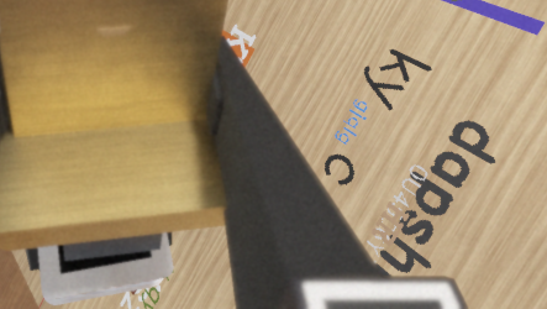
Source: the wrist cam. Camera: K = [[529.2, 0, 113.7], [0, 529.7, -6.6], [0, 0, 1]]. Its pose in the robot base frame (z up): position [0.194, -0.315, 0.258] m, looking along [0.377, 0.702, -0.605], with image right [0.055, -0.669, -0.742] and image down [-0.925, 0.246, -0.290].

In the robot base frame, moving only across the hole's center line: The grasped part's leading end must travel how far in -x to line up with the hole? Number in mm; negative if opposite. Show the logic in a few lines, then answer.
Move right ≈ -1.8 mm, along [0.05, -0.63, -0.78]
Move down in the image ≈ 0.4 mm, along [-0.99, -0.14, 0.05]
x: -1.8 × 0.05 + 0.4 × -0.99 = -0.5 mm
Final answer: 0.5
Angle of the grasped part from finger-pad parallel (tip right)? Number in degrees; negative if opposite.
0
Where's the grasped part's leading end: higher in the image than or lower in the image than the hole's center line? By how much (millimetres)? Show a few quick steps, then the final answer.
Tip at (107, 212), hole at (99, 216)
Gap along the axis ≈ 4.1 mm
Pushed straight in, it lands at (106, 214)
Its miss has a component of 1.5 px up in the image
Scale that way ≈ 4.24 px/mm
Offset = 1.5 / 4.24 = 0.4 mm
Final answer: Higher, 0.4 mm
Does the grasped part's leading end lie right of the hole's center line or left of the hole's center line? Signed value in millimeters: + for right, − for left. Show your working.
Tip at (107, 212), hole at (99, 216)
Gap along the axis ≈ 4.1 mm
Pushed straight in, it lands at (106, 214)
Its miss has a component of 7.0 px right
Scale that way ≈ 3.93 px/mm
Offset = 7.0 / 3.93 = 1.8 mm
Final answer: 1.8
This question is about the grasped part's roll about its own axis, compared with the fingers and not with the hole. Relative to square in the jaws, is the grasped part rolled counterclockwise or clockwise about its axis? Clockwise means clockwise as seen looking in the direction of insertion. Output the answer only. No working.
Counterclockwise
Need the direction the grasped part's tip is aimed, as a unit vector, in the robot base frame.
[-0.49, 0.64, -0.59]
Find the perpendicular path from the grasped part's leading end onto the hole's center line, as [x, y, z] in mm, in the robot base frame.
[-0.4, 1.1, 1.4]
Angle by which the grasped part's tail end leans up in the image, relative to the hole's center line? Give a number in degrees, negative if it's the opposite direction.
22
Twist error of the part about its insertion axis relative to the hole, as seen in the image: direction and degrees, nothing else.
clockwise 3°
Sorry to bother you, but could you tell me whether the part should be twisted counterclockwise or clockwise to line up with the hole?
Counterclockwise
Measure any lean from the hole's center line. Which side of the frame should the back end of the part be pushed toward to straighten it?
Right
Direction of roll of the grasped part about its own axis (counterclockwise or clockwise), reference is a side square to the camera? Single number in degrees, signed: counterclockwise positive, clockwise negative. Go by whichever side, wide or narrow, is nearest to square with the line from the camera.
7
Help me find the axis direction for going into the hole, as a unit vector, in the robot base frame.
[-0.14, 0.77, -0.63]
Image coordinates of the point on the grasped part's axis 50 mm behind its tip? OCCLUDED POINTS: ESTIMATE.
(108, 72)
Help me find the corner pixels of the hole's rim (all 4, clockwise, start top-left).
(50, 177), (135, 164), (152, 257), (60, 274)
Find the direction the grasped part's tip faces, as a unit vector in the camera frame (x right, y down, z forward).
[-0.01, 0.79, 0.62]
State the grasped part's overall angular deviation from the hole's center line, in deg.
22°
